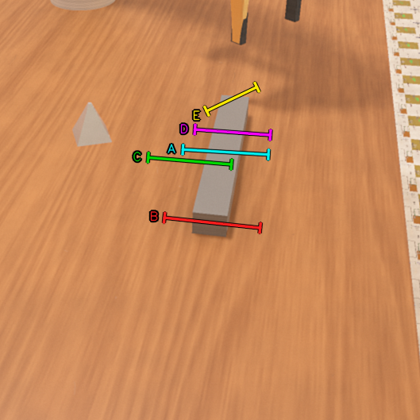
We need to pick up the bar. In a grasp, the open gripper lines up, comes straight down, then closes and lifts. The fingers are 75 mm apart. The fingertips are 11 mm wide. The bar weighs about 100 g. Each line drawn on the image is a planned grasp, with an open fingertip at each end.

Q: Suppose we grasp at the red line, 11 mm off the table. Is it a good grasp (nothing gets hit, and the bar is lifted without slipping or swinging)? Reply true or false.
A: true
